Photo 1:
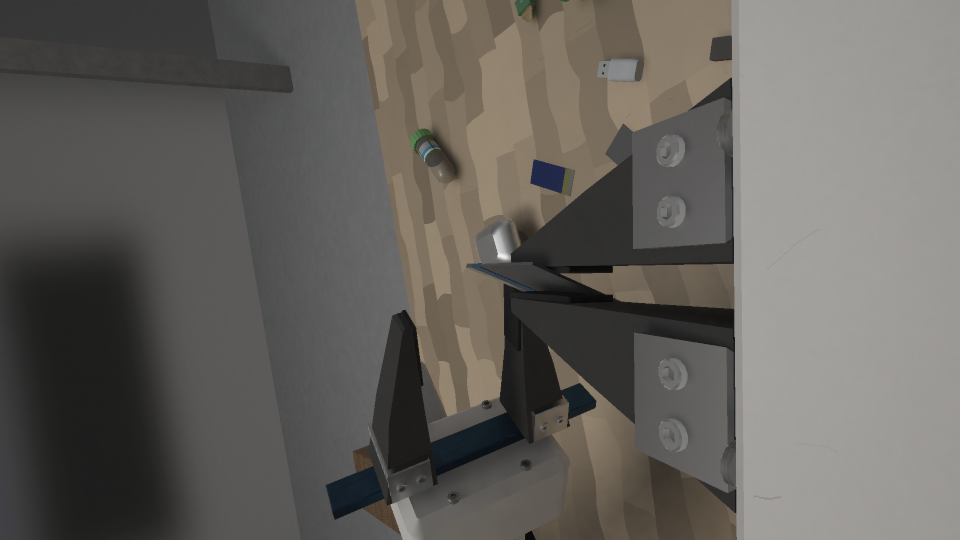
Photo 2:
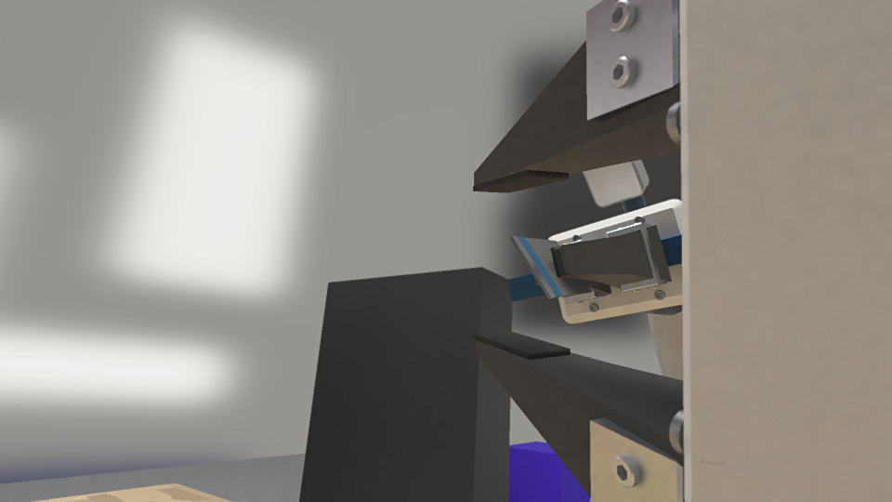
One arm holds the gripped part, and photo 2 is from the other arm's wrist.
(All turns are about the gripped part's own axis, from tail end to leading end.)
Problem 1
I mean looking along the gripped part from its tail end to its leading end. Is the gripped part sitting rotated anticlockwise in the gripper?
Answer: No

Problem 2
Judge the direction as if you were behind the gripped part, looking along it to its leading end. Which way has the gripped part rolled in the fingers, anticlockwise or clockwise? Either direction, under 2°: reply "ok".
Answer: Clockwise

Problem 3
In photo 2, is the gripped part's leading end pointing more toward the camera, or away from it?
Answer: Toward

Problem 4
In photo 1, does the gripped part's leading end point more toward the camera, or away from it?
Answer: Away
